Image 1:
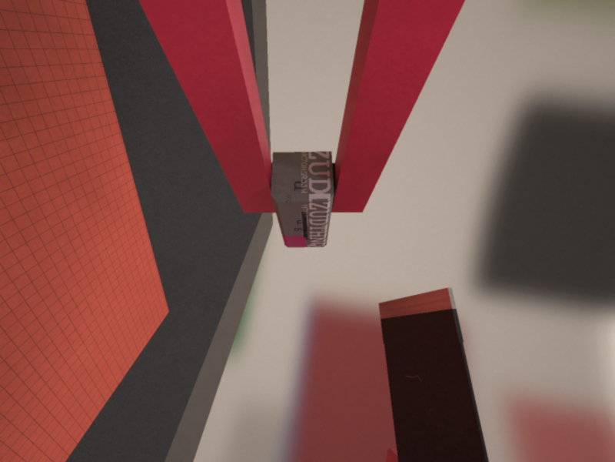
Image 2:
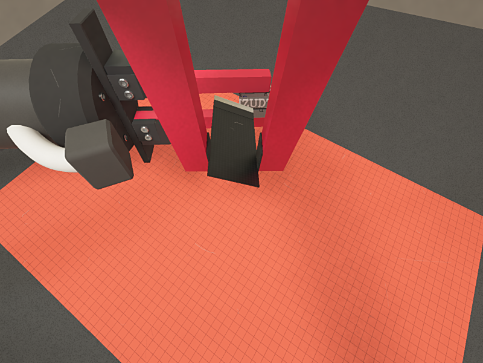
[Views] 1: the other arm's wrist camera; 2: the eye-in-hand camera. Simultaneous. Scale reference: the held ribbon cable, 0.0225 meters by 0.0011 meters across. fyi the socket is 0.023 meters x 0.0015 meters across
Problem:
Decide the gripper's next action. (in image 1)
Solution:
Roll the held ribbon cable 24 deg counterclockwise, as seen from its back end. Shift the held ribbon cable 28 mm left and 19 mm away from the camera. Then push it straight in.

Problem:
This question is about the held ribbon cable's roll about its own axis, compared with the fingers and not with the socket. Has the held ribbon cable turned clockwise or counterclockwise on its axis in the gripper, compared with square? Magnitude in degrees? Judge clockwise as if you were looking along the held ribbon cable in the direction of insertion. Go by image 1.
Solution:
clockwise, 21 deg
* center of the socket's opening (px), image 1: [304, 227]
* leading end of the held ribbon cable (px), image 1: [409, 296]
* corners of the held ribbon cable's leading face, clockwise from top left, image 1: [378, 303], [447, 287], [451, 287], [381, 303]
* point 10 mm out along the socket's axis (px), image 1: [304, 254]
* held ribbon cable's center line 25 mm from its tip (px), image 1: [430, 425]
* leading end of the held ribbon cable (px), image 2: [234, 102]
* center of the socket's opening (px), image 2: [267, 108]
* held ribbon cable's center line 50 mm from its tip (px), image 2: [234, 174]
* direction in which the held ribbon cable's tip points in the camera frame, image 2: [-0.02, -0.80, 0.59]
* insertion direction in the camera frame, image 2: [-0.02, -0.82, 0.58]
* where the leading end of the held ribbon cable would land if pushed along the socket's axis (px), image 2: [234, 75]
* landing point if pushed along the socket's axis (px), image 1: [394, 192]
